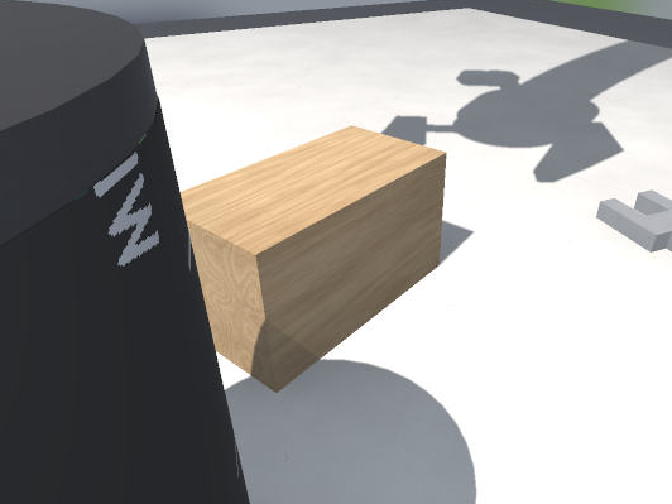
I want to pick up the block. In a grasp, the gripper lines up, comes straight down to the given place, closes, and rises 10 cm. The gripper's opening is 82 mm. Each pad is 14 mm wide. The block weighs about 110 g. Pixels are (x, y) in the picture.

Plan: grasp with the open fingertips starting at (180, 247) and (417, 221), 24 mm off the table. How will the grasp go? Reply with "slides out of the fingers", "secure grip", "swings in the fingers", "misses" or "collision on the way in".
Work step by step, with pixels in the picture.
Way in: a finger hits the block at (430, 154).
Answer: collision on the way in
